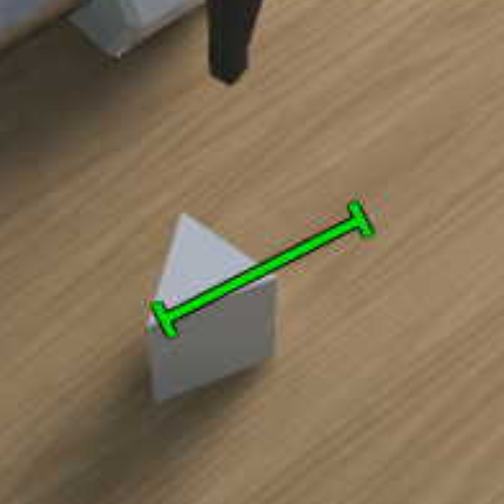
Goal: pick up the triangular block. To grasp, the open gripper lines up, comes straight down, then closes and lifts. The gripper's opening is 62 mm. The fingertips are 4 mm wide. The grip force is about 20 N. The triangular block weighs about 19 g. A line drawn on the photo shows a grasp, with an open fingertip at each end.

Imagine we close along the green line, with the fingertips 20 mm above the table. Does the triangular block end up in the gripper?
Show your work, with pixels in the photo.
Open fingertips: [164, 319] and [360, 219]
Way in: a finger hits the triangular block at [158, 290].
Answer: No.
